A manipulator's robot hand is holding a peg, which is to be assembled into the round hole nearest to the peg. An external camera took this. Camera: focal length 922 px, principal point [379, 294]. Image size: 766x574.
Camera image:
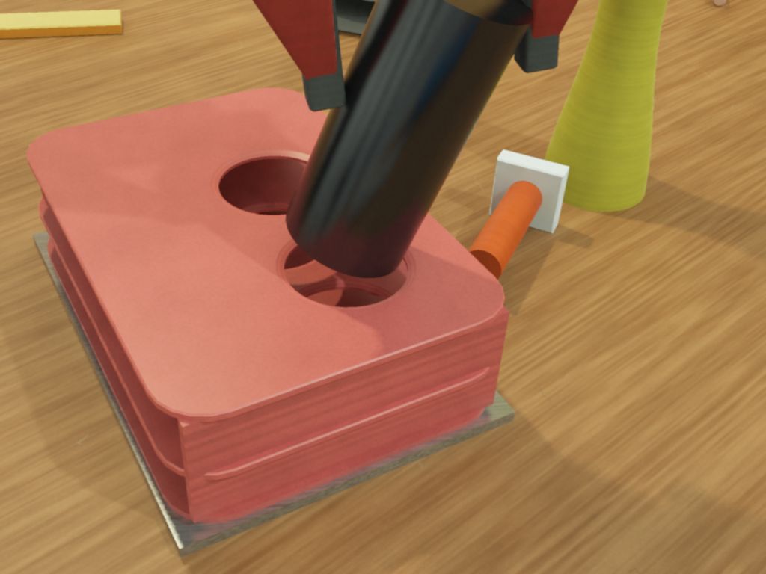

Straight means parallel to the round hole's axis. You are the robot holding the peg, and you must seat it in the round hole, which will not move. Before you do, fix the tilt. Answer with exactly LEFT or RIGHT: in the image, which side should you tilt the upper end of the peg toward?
LEFT

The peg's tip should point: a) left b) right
b

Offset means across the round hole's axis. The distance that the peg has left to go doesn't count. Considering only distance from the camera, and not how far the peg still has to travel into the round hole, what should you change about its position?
Move it closer to the camera

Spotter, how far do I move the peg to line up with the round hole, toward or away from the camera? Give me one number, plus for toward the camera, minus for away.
+2.9 mm

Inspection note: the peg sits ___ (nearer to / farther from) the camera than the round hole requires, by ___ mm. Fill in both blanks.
Farther from, 2.9 mm

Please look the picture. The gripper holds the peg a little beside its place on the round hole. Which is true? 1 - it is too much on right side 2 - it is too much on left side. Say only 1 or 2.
2
